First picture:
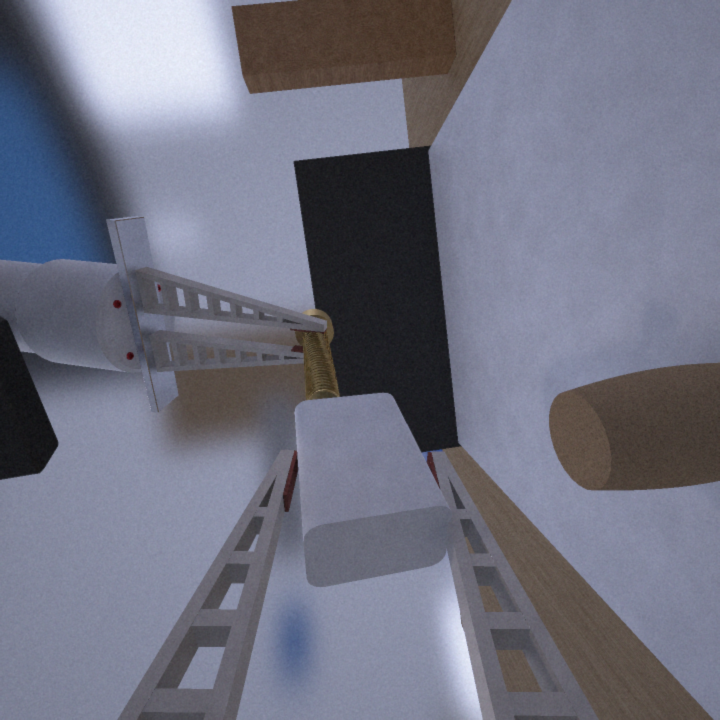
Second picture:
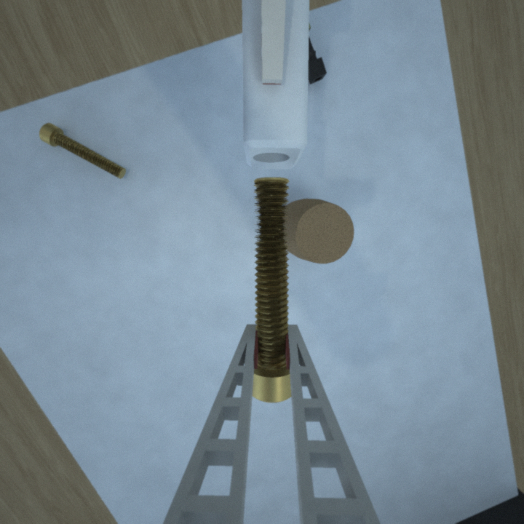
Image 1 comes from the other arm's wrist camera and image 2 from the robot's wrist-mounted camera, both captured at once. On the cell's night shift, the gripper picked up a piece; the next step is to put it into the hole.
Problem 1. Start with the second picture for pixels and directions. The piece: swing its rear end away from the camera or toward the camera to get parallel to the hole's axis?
toward
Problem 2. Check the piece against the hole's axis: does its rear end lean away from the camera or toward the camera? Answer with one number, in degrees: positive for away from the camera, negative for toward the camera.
+2
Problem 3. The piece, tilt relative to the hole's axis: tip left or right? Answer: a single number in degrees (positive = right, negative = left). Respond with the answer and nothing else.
0
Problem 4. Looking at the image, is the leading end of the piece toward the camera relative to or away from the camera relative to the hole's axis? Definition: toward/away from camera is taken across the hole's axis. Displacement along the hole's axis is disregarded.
toward
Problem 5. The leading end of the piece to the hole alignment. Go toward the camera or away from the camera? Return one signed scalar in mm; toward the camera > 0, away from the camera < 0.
-4.2
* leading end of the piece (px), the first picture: (324, 405)
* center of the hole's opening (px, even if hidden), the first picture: (336, 418)
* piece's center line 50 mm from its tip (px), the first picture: (317, 356)
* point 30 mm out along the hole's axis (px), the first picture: (328, 382)
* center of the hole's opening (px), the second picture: (271, 157)
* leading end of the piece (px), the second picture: (271, 179)
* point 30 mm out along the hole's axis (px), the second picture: (271, 225)
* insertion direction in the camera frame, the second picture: [0.00, -0.99, -0.11]
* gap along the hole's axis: 10.3 mm
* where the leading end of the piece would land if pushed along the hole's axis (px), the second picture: (271, 155)
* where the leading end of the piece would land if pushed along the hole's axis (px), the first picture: (326, 419)
